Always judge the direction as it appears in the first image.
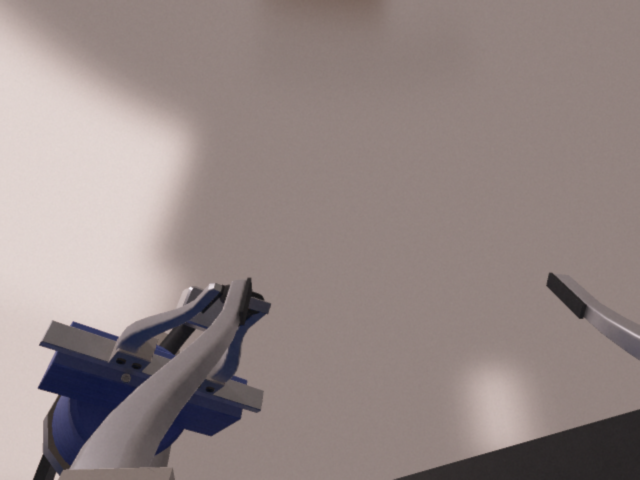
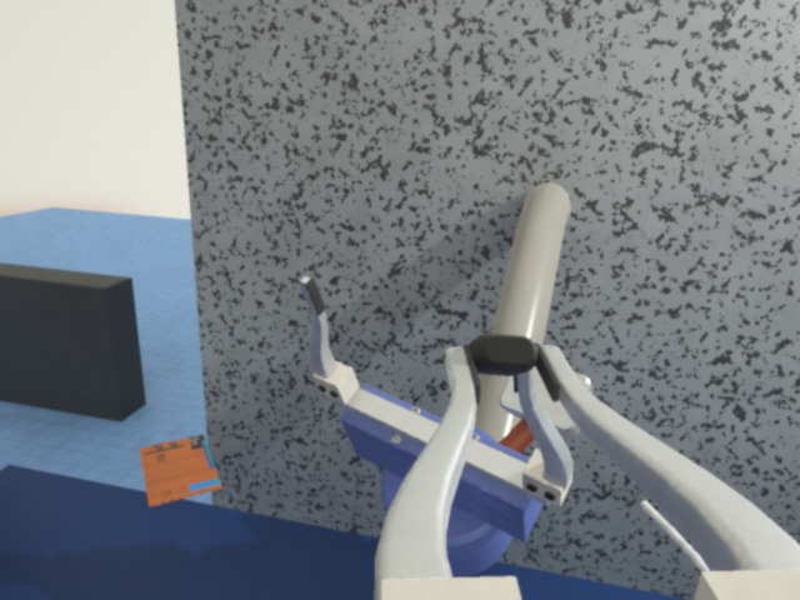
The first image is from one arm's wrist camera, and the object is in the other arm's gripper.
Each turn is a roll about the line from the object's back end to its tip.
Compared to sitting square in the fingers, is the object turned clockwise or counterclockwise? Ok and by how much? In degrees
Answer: counterclockwise, 5°
